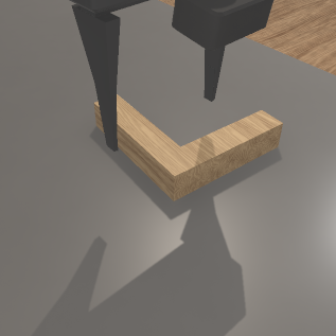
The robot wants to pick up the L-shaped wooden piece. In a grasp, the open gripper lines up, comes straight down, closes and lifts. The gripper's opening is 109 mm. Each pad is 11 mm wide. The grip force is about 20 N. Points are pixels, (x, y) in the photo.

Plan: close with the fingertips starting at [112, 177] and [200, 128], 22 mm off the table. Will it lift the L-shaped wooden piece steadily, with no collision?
Yes
